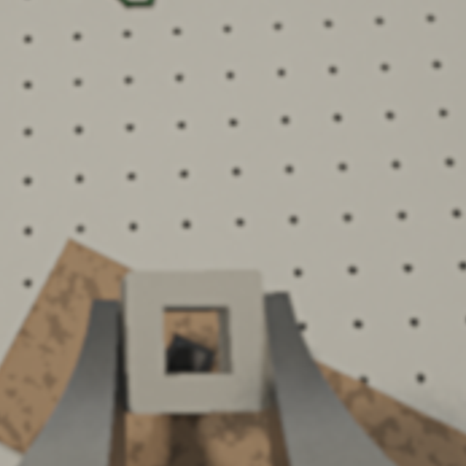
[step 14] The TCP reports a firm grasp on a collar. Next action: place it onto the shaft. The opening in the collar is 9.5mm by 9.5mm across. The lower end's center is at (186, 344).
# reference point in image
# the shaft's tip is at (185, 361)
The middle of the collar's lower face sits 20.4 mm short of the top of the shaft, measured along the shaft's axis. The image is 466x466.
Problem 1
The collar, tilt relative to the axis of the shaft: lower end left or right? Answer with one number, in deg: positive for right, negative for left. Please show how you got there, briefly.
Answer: Lower end at (186, 344)
10 mm back along its center line: (198, 339)
If it were straight, that would be at (187, 333)
The difference has a component of 11.5 px right
At about 7.3 px/mm, that's 11.5 / 7.3 = 1.6 mm
Its rear end leans asin(1.6 / 10) = 9° that way, so its lower end points left
Answer: -9
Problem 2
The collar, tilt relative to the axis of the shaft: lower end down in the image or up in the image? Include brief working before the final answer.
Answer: Lower end at (186, 344)
10 mm back along its center line: (198, 339)
If it were straight, that would be at (187, 333)
The difference has a component of 5.6 px down in the image
At about 7.26 px/mm, that's 5.6 / 7.26 = 0.8 mm
Its rear end leans asin(0.8 / 10) = 5° that way, so its lower end points up in the image
Answer: up
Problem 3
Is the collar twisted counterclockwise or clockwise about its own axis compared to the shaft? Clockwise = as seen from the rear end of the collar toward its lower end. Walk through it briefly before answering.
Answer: Across its lower end, its midline runs from (184, 278) to (189, 412)
Matched to the shaft, that would run from (215, 286) to (157, 404)
So it's rolled about 29° counterclockwise
Answer: counterclockwise
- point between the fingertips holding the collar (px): (191, 329)
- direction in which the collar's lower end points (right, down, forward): [-0.10, 0.22, 0.97]
